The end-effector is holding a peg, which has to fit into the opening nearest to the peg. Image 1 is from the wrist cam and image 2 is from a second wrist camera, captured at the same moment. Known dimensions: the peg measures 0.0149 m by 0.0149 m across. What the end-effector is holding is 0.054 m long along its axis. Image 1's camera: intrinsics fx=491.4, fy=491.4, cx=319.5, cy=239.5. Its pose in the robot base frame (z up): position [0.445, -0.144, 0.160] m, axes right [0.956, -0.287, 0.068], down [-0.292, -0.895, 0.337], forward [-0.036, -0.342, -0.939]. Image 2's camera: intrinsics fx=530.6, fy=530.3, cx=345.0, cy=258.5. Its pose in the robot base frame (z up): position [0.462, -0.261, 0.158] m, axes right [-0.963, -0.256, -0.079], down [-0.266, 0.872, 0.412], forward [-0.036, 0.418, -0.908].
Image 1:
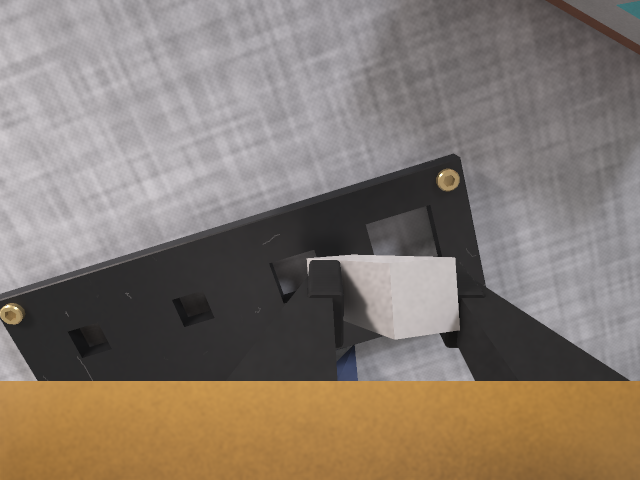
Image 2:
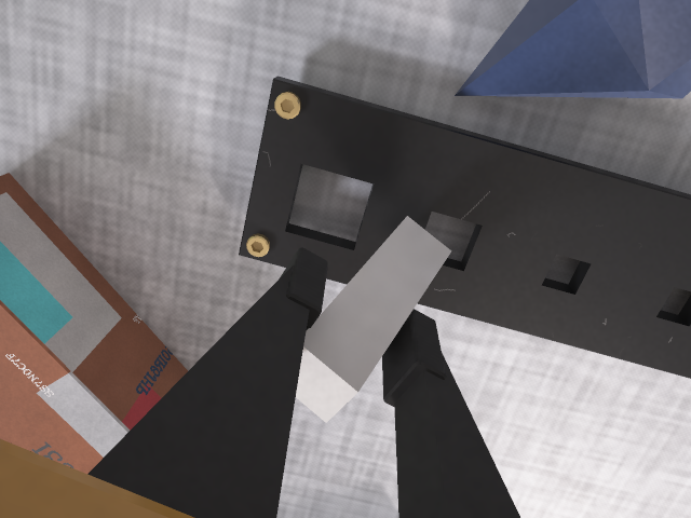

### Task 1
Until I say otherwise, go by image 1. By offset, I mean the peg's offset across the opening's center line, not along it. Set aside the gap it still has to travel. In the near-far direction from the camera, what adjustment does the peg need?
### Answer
Move it farther from the camera.
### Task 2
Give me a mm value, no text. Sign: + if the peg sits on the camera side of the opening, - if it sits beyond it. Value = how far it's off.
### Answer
2
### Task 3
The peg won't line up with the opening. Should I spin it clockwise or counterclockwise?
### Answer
Spin it 17° counterclockwise.
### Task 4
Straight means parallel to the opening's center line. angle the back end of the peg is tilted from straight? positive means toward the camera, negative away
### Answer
+18°
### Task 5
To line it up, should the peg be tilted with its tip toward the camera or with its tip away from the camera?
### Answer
Tilt it 18° with its tip toward the camera.
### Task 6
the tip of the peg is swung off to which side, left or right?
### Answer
left
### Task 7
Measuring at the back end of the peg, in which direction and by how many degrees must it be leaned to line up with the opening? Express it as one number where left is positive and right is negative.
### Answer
+17°
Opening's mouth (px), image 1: (298,277)
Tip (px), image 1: (331,280)
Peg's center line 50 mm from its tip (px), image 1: (414,295)
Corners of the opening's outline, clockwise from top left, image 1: (268,263), (314,249), (327,290), (283,303)
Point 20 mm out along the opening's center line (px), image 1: (300,305)
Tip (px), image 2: (414,250)
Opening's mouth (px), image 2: (448,241)
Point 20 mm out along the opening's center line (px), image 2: (455,271)
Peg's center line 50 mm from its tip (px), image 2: (323,369)
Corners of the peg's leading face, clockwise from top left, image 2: (407,215), (451,251), (422,283), (380,250)
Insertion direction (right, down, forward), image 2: [0.08, -0.41, 0.91]
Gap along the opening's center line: 12 mm
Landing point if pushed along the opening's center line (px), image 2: (413,234)
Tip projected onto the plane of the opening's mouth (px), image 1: (328,265)
